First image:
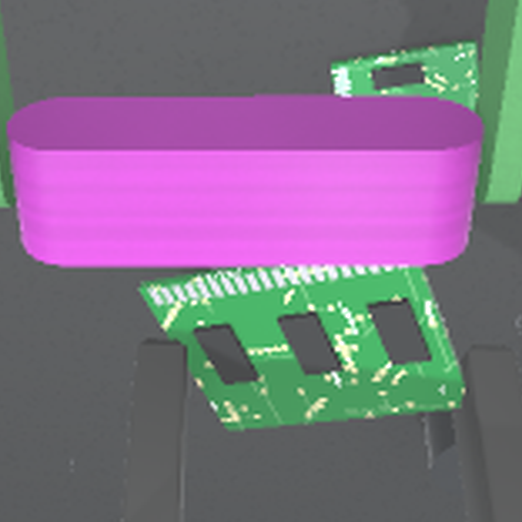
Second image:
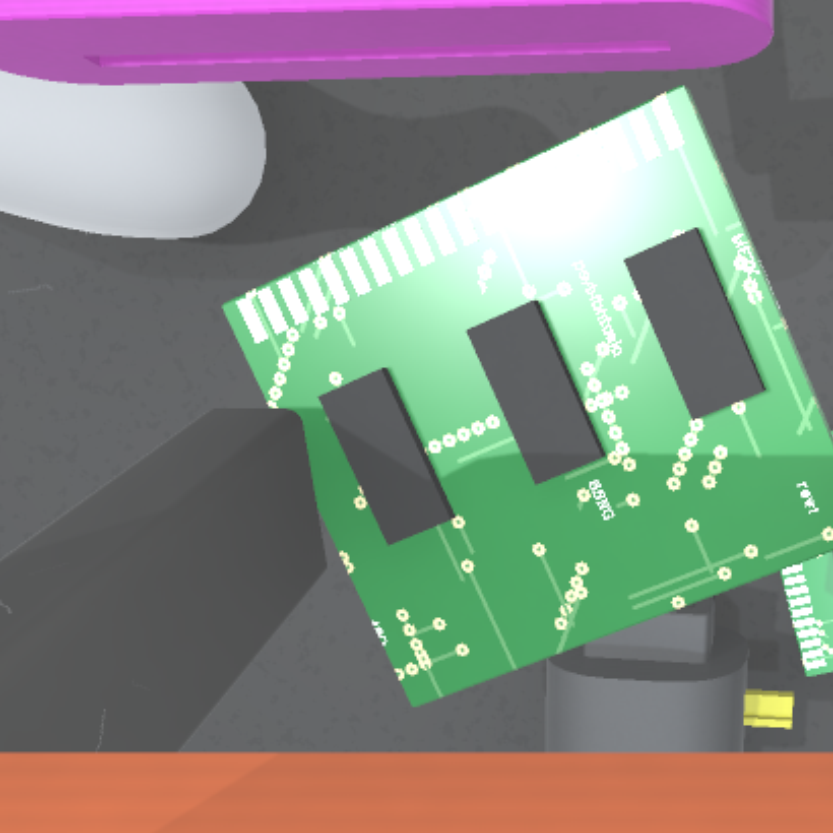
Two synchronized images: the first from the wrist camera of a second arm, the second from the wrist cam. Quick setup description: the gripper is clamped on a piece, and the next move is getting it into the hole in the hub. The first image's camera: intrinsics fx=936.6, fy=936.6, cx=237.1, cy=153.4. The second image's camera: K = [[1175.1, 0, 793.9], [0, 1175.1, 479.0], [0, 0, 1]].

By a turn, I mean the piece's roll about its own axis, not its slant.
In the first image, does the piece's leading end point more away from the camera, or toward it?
Toward
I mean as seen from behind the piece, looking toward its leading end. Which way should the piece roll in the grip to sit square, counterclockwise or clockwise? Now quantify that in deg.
Clockwise, 9.1°
